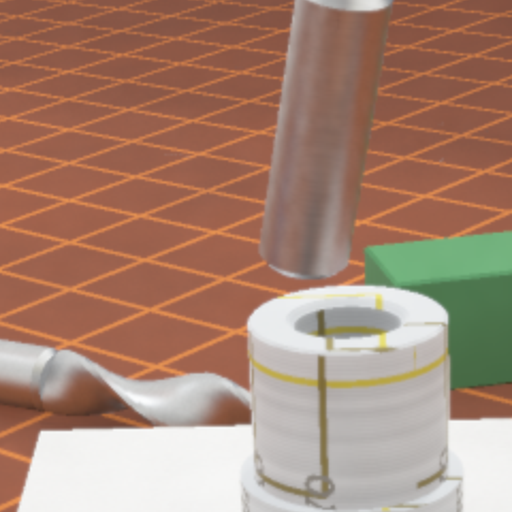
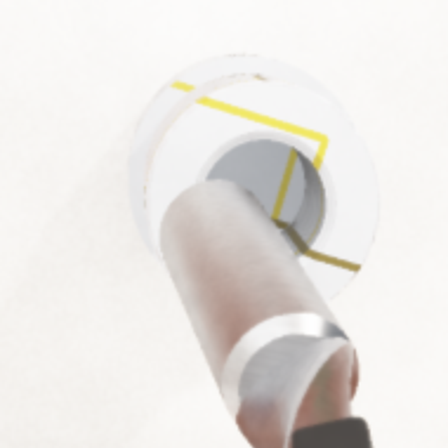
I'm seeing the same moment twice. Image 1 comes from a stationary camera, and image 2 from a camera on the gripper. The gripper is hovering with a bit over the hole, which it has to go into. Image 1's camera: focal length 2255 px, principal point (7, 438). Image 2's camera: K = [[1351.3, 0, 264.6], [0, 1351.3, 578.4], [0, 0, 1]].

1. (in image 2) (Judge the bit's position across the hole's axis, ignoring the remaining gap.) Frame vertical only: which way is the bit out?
Toward the bottom
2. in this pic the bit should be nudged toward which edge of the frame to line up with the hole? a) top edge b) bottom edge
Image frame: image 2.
a
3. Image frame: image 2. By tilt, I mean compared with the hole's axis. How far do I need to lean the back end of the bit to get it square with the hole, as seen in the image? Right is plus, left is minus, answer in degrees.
-7°
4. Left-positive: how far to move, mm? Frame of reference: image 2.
-6.4 mm
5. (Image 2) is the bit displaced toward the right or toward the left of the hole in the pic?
toward the left
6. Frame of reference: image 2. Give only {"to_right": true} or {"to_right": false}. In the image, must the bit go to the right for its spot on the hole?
{"to_right": true}
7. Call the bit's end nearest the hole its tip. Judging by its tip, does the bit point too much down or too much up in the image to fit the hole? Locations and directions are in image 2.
up
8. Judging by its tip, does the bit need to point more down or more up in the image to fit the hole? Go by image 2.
down
